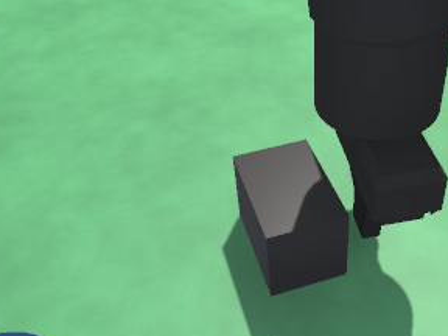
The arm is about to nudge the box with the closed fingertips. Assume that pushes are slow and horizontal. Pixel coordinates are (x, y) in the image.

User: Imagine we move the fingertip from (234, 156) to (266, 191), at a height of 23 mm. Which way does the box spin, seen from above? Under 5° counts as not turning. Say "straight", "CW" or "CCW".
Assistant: straight
